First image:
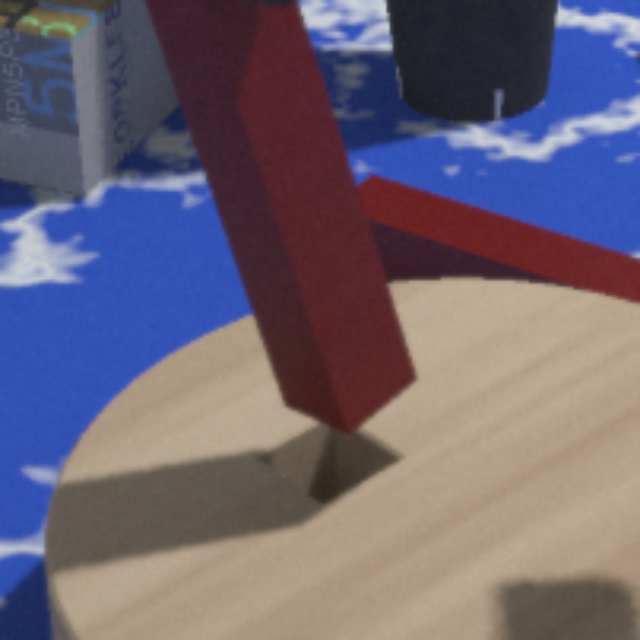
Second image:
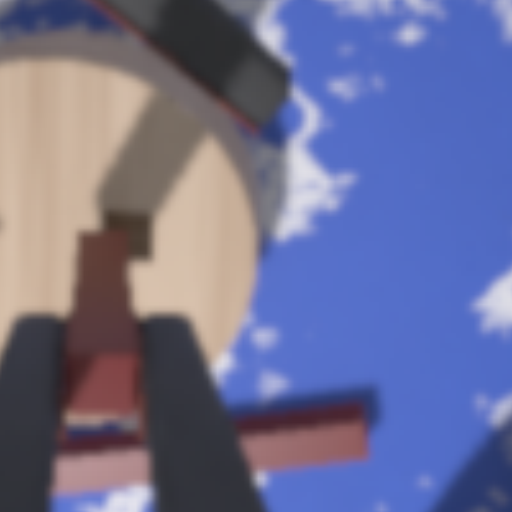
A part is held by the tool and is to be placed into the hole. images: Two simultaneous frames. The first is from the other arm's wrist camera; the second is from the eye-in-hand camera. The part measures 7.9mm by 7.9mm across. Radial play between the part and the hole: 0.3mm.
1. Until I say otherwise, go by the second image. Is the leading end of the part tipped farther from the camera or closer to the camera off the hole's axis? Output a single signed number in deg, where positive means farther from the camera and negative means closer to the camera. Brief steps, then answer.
Leading end at (102,255)
50 mm back along its center line: (102,350)
If it were straight, that would be at (42,412)
The difference has a component of 73.2 px closer to the camera
At about 6.87 px/mm, that's 73.2 / 6.87 = 10.7 mm
Its back end leans asin(10.7 / 50) = 12° that way, so its leading end points farther from the camera
Answer: 12
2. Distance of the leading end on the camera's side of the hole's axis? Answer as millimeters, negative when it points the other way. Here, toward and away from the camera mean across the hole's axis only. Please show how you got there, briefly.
The second image: leading end at (102,255), hole at (127,236)
The first image: leading end at (352,396), hole at (328,455)
Let g be the gap along the axis, d the offset away from the second image's camera, and s the offset to the right in the second image
s ≈ -2.7 mm
In the second image it looks 4.0 mm out along the axis: 0.41 g + 0.91 d + 0.01 s = 4.0
In the first image it looks 4.6 mm out along the axis: 0.81 g + 0.22 d + 0.55 s = 4.6
Solving: g = 7.2 mm, d = 1.2 mm
Answer: -1.2
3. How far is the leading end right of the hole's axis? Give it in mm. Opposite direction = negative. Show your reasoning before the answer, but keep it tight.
Leading end at (102,255), hole at (127,236)
Gap along the axis ≈ 7.2 mm
Pushed straight in, it lands at (109,237)
Its miss has a component of 16.6 px left
Scale that way ≈ 6.08 px/mm
Offset = 16.6 / 6.08 = 2.7 mm
Answer: -2.7
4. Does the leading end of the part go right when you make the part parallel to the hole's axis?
Yes
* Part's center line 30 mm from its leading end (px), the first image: (247,79)
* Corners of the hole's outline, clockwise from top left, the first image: (256,454), (333,412), (401,456), (323,501)
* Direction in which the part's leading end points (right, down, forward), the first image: [0.28, 0.88, 0.39]
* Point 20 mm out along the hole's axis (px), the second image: (109,288)
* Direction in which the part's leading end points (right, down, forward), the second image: [0.00, -0.27, 0.96]
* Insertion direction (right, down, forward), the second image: [0.15, -0.43, 0.89]
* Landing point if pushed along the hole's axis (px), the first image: (355,469)
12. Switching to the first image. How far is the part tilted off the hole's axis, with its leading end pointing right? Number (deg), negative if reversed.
13
